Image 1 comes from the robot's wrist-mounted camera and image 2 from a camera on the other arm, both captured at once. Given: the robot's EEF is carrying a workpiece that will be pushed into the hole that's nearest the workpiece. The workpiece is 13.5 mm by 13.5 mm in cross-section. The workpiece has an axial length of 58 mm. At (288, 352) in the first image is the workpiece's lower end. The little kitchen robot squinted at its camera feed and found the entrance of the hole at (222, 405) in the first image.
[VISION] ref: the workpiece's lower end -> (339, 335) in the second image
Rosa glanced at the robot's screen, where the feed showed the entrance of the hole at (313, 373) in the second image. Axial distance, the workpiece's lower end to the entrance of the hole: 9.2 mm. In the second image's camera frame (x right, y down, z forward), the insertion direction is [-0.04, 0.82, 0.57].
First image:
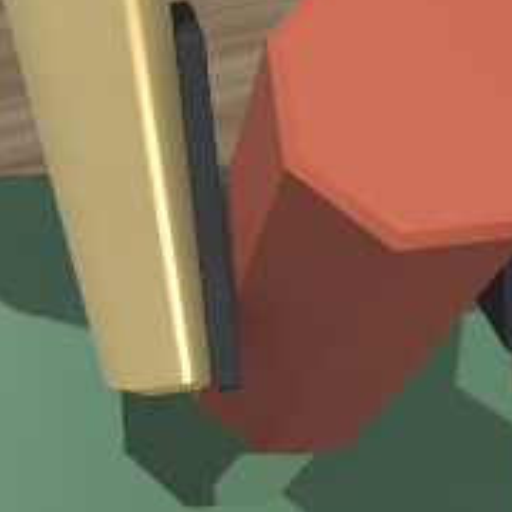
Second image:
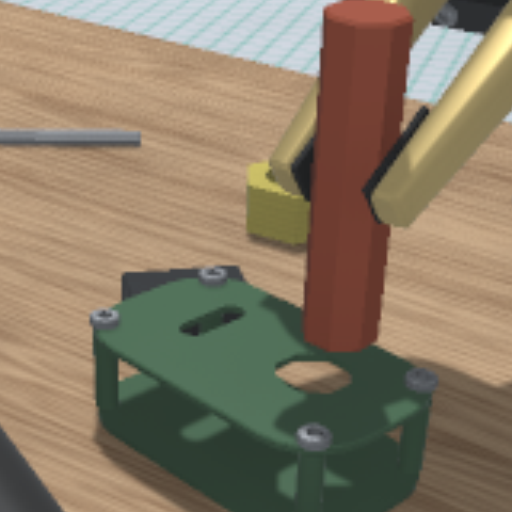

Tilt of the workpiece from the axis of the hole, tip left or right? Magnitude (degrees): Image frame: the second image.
0°

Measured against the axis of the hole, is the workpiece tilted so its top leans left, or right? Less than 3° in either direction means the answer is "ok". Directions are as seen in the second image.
ok
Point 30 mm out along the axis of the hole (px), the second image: (325, 225)

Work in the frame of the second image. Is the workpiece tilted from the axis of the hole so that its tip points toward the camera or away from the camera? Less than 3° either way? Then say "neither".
neither
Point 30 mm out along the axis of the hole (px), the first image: (255, 309)

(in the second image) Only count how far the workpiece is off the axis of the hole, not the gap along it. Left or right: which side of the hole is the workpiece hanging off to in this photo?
right

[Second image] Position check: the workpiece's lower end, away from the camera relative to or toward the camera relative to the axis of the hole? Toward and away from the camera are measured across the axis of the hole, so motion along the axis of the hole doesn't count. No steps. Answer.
Toward

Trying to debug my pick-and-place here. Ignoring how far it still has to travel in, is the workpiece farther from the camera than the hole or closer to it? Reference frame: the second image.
Closer
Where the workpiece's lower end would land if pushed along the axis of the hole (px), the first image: (276, 379)
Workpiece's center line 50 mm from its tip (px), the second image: (363, 63)
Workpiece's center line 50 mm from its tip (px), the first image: (407, 139)
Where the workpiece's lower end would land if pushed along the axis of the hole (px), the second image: (335, 378)

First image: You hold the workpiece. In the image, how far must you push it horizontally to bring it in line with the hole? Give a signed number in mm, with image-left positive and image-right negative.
+4 mm
